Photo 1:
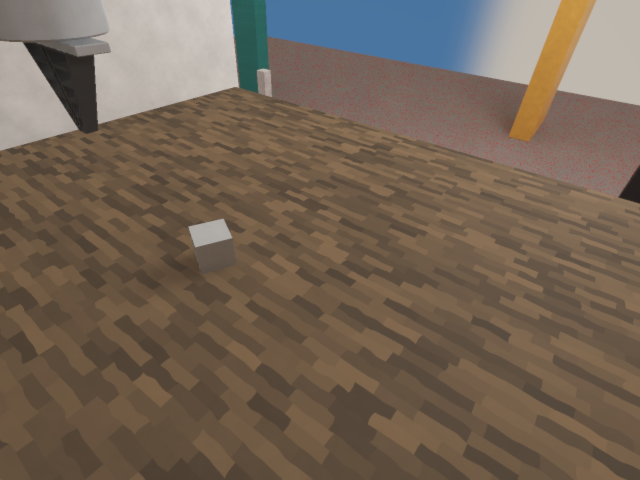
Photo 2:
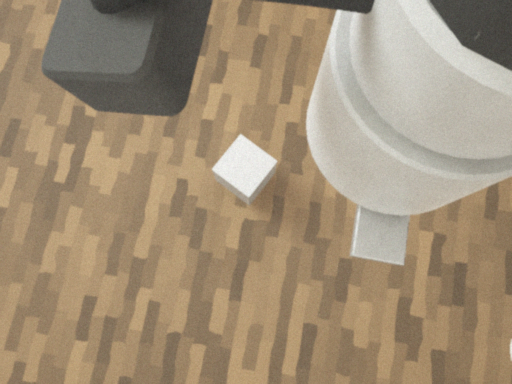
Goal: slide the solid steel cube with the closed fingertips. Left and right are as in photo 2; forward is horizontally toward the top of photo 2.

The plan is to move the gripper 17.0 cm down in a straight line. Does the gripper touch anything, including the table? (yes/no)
no
